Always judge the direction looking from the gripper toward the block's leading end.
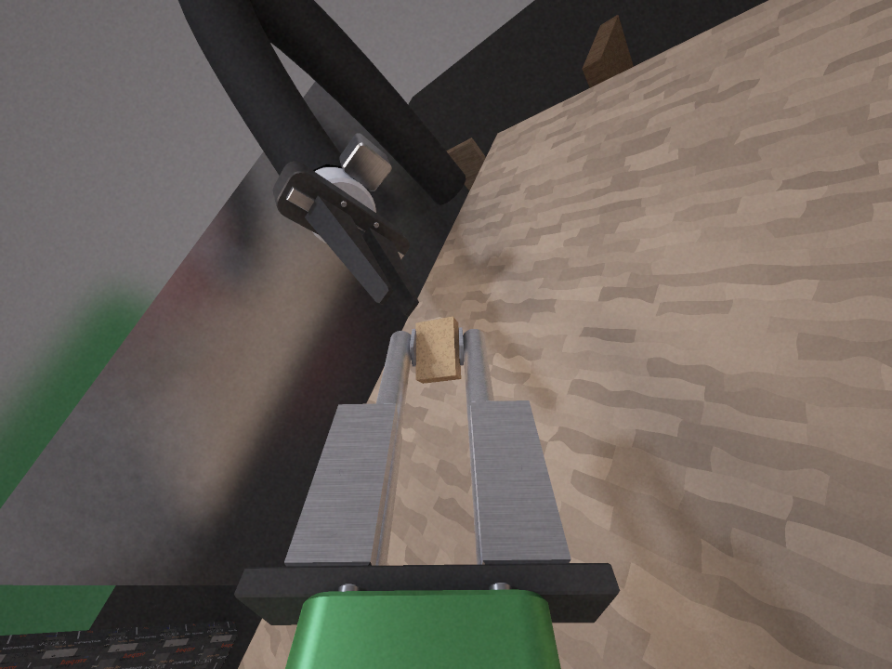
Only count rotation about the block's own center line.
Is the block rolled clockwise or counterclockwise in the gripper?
counterclockwise
